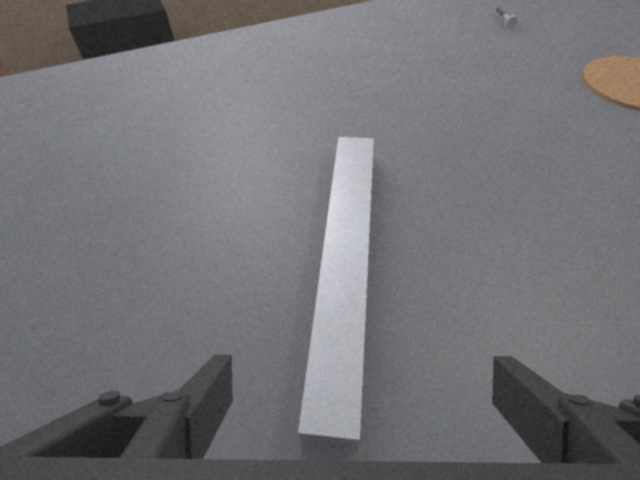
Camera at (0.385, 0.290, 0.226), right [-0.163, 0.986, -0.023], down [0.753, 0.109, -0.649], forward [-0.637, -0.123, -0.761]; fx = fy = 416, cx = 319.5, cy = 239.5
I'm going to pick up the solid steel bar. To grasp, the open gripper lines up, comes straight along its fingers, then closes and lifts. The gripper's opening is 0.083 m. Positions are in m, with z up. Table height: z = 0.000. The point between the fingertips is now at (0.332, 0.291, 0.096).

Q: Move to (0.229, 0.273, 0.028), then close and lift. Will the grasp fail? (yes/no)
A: yes

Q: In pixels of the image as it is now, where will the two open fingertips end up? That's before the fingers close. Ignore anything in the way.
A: (273, 254) and (411, 254)

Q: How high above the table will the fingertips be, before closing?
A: 0.028 m

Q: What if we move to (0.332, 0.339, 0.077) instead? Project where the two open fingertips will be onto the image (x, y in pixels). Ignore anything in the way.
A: (376, 420) and (623, 423)

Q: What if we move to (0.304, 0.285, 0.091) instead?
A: (240, 309) and (463, 309)

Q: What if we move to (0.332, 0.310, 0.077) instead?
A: (292, 407) and (532, 409)

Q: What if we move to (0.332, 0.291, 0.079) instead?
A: (241, 397) and (478, 399)
